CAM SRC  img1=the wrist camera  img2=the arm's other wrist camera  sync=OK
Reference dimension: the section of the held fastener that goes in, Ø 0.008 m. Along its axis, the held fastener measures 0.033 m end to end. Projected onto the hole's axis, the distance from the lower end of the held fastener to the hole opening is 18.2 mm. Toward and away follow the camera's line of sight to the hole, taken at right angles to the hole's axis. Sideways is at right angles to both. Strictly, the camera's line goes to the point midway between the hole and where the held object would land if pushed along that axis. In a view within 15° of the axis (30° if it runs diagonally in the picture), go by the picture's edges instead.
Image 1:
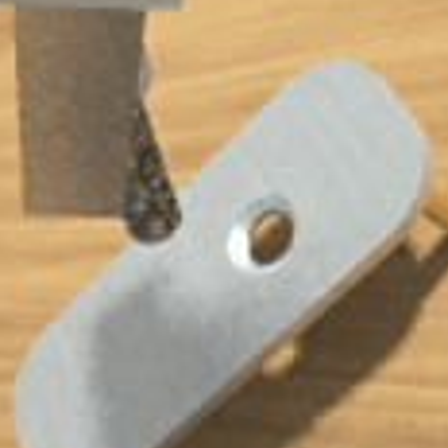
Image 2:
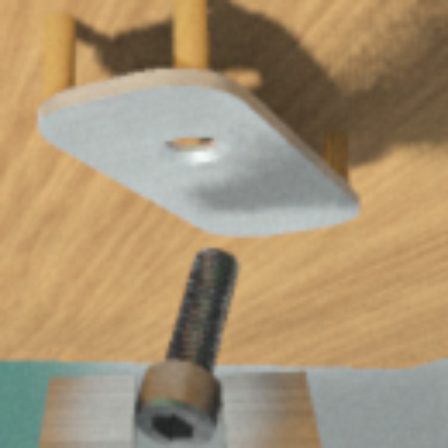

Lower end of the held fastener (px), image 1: (154, 223)
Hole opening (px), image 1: (263, 234)
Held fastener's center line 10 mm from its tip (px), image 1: (136, 173)
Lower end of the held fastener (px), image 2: (217, 262)
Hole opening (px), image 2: (192, 150)
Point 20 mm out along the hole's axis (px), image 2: (196, 267)
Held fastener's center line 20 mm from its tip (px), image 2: (191, 357)
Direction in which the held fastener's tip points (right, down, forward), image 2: [0.23, -0.71, 0.67]
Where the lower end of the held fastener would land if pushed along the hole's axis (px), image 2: (213, 159)
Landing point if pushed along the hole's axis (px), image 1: (238, 266)

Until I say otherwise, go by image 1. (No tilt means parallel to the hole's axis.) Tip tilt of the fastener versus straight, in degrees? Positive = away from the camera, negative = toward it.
+13°

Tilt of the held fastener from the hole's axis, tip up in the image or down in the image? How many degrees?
28 degrees down

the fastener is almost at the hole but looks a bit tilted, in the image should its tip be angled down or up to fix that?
its tip should be angled up.

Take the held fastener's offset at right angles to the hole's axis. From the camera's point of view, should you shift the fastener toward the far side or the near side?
The near side

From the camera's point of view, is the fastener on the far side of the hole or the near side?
The far side
